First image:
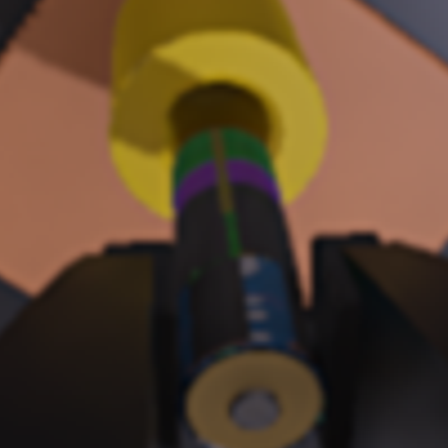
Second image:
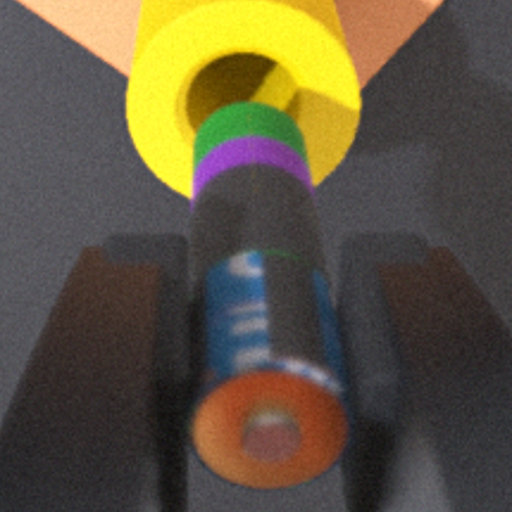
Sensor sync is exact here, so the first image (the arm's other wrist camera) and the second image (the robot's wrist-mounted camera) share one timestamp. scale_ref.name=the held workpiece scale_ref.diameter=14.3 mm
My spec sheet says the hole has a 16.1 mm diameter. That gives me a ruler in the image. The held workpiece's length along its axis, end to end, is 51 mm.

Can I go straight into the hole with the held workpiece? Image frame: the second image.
Yes. It's lined up and straight, so guide it straight in.
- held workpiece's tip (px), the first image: (222, 174)
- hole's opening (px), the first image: (218, 134)
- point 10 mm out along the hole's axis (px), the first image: (223, 165)
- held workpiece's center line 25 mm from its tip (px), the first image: (236, 271)
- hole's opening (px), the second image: (243, 110)
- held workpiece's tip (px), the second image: (248, 151)
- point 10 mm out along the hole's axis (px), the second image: (246, 144)
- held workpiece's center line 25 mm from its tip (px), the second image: (257, 263)
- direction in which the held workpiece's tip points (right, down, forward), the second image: [0.00, -0.43, 0.90]
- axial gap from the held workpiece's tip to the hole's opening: 1.2 cm
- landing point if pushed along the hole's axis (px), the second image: (245, 108)
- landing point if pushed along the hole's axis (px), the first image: (216, 136)
